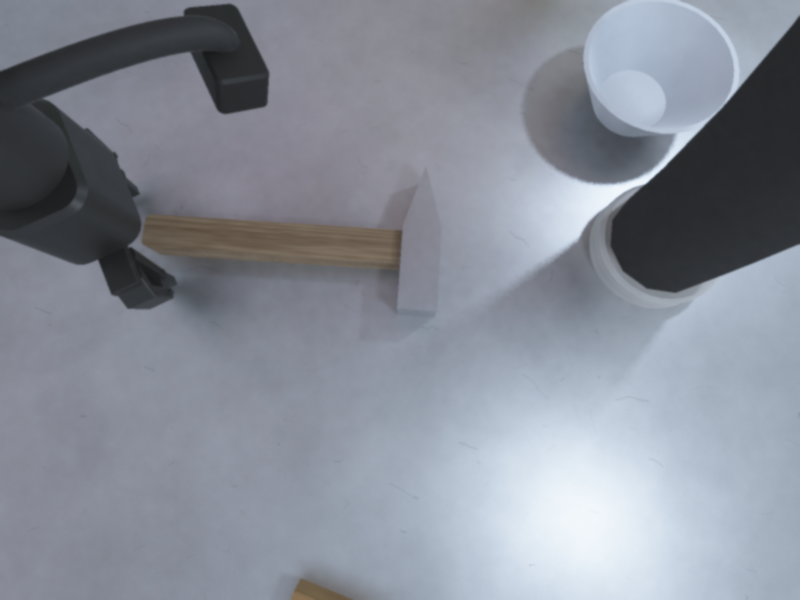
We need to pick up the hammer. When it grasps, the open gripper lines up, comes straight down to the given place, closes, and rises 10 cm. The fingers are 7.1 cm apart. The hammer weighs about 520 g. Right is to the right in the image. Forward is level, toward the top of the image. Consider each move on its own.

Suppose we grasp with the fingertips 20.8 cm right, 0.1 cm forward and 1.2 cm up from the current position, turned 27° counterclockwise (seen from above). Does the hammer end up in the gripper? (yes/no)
yes

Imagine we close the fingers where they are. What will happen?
It slips out as the fingers close.

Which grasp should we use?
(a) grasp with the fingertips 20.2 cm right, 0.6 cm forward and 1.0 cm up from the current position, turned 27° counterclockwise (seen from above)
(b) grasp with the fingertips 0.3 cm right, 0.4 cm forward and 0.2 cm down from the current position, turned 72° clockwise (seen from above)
(a)
